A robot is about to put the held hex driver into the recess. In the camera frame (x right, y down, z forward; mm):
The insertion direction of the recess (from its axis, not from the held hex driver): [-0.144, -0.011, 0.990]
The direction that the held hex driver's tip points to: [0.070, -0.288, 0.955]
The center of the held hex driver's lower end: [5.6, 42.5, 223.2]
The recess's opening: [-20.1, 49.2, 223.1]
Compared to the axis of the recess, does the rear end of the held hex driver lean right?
no

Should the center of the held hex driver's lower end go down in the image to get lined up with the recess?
yes

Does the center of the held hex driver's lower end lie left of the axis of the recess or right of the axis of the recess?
right

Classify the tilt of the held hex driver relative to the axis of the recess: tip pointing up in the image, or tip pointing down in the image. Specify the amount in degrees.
up, 16°
